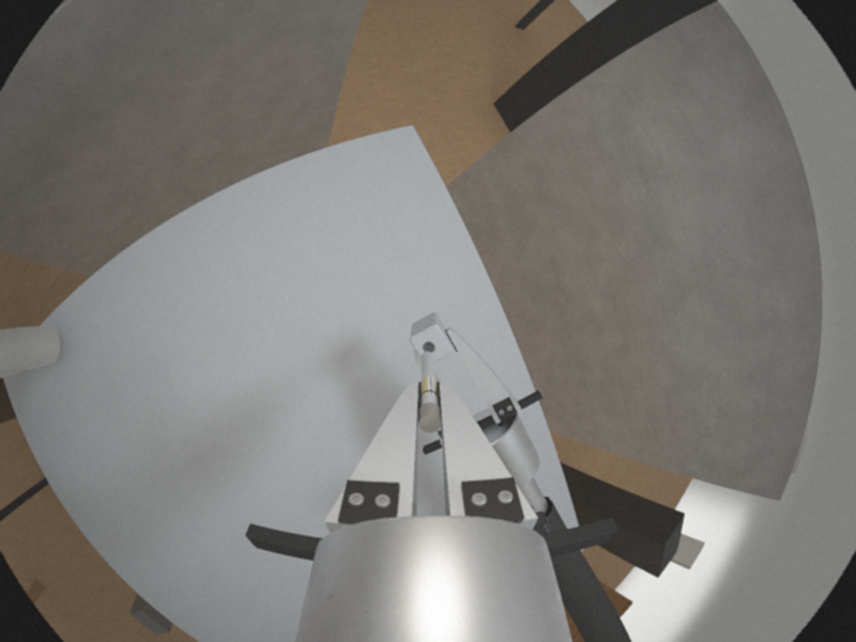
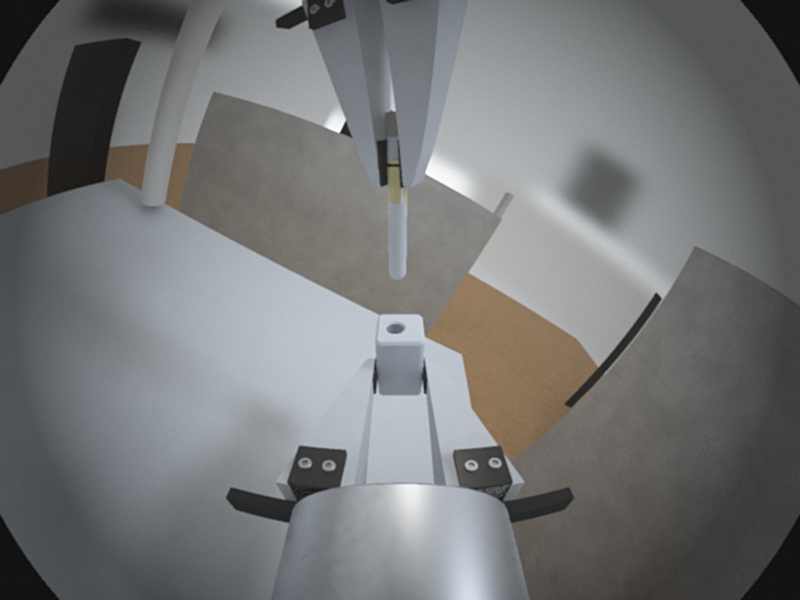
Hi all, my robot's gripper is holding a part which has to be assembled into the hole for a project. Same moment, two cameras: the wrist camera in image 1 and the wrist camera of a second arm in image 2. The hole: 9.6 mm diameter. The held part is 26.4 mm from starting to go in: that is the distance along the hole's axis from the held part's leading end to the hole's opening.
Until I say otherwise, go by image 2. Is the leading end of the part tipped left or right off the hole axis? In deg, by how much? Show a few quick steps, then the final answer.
Leading end at (397, 278)
50 mm back along its center line: (397, 177)
If it were straight, that would be at (397, 176)
The difference has a component of 0.3 px right
At about 2.3 px/mm, that's 0.3 / 2.3 = 0.1 mm
Its rear end leans asin(0.1 / 50) = 0° that way
Answer: 0°
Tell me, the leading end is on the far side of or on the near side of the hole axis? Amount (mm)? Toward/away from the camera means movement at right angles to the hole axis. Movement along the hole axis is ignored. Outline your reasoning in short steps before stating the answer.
Image 2: leading end at (397, 278), hole at (395, 327)
Image 1: leading end at (427, 355), hole at (428, 348)
Let g be the gap along the axis, d the offset away from image 2's camera, and s the offset to the right in image 2
s ≈ 1.5 mm
In image 2 it looks 24.3 mm out along the axis: 0.81 g + 0.58 d = 24.3
In image 1 it looks 4.8 mm out along the axis: 0.36 g - 0.81 d - 0.46 s = 4.8
Solving: g = 26.4 mm, d = 5.0 mm
Answer: far side, 5.0 mm
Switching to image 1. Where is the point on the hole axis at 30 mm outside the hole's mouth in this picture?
(428, 363)
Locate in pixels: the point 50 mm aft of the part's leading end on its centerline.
(428, 392)
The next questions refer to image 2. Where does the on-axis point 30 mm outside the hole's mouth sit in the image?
(394, 276)
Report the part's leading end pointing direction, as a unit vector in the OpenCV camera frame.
[0.00, 0.85, 0.52]
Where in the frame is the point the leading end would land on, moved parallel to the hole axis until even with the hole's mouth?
(397, 322)
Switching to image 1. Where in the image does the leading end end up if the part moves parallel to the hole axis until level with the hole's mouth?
(427, 342)
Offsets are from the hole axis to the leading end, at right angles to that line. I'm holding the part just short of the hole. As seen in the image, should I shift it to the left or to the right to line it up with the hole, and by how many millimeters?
To the right, 1.1 mm
